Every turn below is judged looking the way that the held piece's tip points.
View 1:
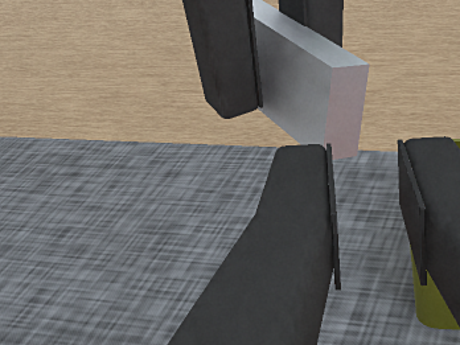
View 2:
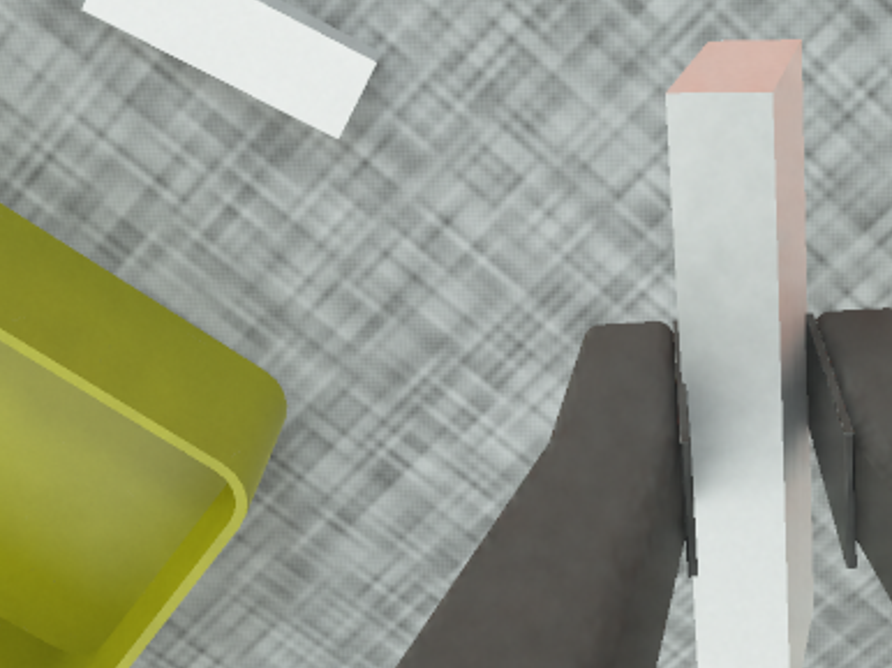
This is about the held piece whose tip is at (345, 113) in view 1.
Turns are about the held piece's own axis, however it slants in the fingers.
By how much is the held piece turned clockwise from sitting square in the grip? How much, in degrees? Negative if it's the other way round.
-12
